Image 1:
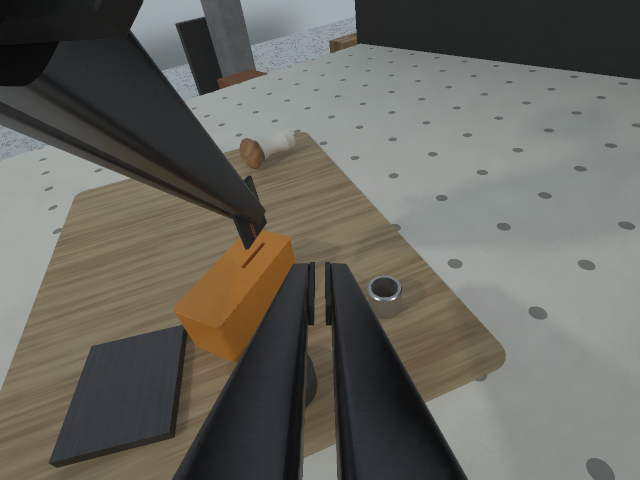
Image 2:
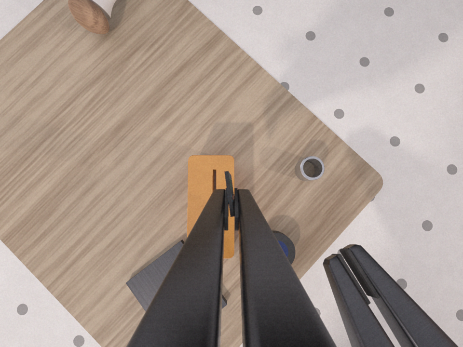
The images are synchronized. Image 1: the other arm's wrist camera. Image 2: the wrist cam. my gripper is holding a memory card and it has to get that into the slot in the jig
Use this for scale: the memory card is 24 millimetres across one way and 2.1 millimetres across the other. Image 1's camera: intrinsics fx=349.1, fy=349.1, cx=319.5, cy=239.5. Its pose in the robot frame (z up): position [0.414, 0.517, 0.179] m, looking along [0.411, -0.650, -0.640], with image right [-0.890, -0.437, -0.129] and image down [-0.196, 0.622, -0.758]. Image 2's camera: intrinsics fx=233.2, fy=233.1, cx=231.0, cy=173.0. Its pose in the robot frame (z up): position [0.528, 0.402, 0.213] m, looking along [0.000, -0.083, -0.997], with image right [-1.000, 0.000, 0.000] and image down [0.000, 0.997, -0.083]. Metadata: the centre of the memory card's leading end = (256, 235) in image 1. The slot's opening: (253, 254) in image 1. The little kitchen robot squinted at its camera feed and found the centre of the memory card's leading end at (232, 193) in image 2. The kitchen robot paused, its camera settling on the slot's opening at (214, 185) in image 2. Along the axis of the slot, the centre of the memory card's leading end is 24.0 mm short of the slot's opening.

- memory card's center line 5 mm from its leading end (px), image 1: (254, 228)
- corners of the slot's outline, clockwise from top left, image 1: (262, 242), (266, 243), (244, 268), (240, 267)
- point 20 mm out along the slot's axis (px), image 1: (245, 230)
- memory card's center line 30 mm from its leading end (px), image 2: (229, 193)
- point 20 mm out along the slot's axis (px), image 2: (212, 184)
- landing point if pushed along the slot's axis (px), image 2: (232, 193)
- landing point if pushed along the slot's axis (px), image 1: (266, 265)

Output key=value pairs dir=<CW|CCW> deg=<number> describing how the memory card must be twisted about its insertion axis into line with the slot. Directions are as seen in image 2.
dir=CW deg=8

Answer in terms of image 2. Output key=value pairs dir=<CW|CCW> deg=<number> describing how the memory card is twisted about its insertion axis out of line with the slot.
dir=CCW deg=8

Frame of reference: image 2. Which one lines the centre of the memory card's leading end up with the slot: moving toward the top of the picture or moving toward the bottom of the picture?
up

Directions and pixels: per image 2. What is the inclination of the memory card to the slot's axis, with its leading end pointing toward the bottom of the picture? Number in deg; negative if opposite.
0

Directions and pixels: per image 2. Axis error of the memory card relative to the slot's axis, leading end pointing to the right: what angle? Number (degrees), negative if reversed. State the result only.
3

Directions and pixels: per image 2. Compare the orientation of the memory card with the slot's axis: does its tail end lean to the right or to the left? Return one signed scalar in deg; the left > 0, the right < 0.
3

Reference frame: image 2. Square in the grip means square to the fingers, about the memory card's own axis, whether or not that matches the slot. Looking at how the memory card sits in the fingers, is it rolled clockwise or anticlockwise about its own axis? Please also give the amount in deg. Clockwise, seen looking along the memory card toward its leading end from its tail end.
anticlockwise, 8°

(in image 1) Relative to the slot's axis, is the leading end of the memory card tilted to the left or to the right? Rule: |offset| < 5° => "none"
none

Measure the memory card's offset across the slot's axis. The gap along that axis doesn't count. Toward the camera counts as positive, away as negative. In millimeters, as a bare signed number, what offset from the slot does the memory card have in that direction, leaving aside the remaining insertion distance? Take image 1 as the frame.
14
